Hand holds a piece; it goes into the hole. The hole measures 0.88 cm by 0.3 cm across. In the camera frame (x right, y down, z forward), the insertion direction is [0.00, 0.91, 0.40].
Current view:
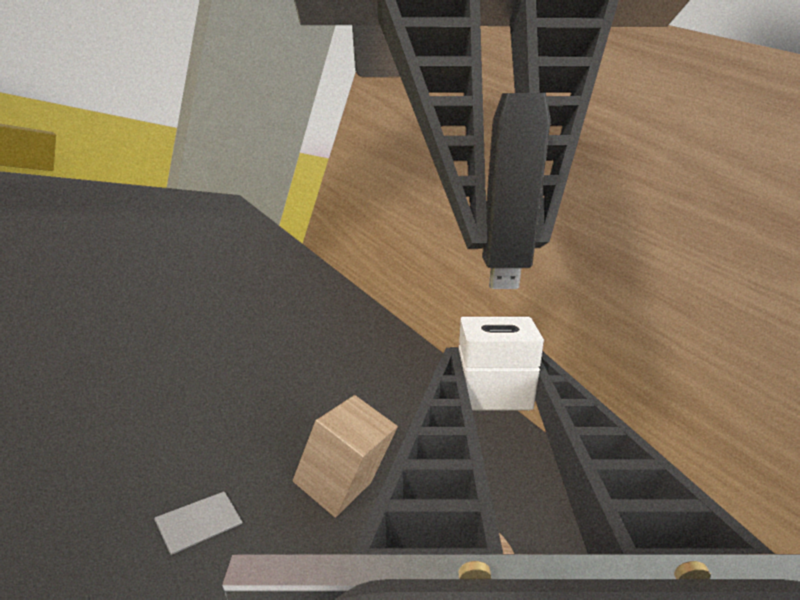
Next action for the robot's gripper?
It's lined up and straight, so slide it straight in.
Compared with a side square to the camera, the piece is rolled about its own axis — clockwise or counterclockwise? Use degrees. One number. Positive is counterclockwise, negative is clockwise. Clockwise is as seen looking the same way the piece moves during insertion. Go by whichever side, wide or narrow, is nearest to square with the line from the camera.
14
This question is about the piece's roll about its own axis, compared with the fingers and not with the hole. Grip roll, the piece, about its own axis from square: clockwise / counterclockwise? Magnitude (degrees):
2° clockwise
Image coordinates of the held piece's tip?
(503, 287)
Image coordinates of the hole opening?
(500, 328)
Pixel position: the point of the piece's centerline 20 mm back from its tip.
(511, 215)
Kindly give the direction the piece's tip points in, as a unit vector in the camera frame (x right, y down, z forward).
[0.00, 0.91, 0.40]
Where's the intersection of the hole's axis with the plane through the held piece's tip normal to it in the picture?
(504, 287)
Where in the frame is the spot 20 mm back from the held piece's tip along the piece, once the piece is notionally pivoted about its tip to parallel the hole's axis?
(511, 215)
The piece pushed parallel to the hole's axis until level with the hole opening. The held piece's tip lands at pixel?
(499, 328)
